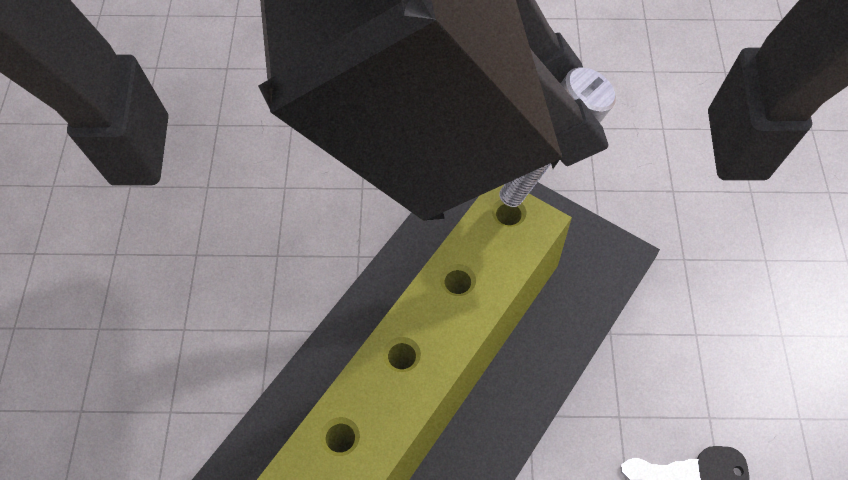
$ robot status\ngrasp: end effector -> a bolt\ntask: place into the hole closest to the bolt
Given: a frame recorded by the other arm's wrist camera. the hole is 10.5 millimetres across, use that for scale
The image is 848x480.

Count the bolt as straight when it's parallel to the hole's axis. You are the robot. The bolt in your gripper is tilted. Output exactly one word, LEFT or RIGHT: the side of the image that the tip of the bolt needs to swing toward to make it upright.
RIGHT

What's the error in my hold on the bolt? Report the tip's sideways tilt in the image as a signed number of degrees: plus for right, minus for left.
-18.6°

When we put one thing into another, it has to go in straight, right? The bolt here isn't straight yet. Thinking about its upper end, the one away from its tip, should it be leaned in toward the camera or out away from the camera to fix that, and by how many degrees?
In toward the camera, 6.9 degrees.
